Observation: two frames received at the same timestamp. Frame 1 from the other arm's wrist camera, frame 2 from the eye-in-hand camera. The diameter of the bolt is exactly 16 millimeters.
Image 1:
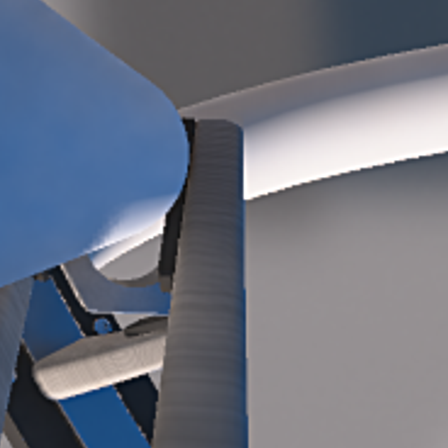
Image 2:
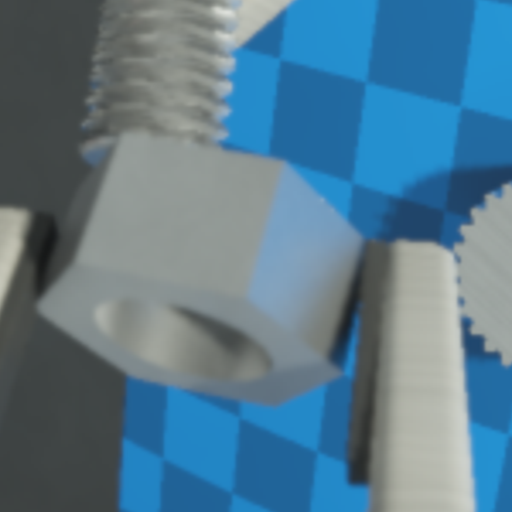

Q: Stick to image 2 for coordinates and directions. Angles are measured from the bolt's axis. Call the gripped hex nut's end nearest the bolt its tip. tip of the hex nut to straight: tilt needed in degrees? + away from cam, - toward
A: -16°
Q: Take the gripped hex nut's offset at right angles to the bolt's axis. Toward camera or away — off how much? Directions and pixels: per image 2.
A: 11 mm toward the camera.
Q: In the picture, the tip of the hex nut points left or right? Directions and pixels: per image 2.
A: right
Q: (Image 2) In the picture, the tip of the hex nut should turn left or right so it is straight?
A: left
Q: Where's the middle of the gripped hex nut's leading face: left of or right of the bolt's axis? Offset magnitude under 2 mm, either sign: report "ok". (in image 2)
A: right
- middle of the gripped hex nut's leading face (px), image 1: x=135, y=238
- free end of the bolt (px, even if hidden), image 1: x=152, y=158
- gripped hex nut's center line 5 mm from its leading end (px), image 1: x=131, y=236
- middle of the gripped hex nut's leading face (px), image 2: x=220, y=216
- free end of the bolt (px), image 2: x=150, y=166
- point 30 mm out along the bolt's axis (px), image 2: x=122, y=448
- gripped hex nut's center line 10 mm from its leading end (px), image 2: x=193, y=308
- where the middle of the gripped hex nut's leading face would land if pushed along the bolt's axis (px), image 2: x=227, y=149
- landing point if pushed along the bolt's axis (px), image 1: x=128, y=241
